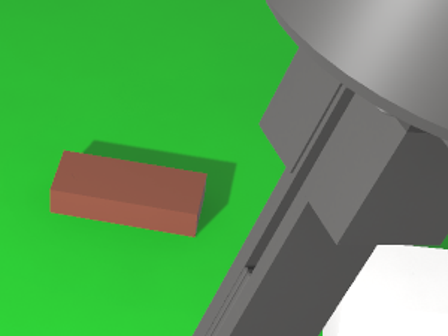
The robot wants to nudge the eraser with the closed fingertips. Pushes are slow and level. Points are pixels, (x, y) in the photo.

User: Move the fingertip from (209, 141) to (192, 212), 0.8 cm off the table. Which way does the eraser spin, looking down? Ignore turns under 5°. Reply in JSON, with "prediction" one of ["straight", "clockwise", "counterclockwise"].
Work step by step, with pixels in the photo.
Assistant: In the photo, it goes mostly down.
The center of mass is at (128, 193).
The push's line passes right of the center of mass.
Pushing down, right of the center of mass, turns it clockwise.
Answer: {"prediction": "clockwise"}
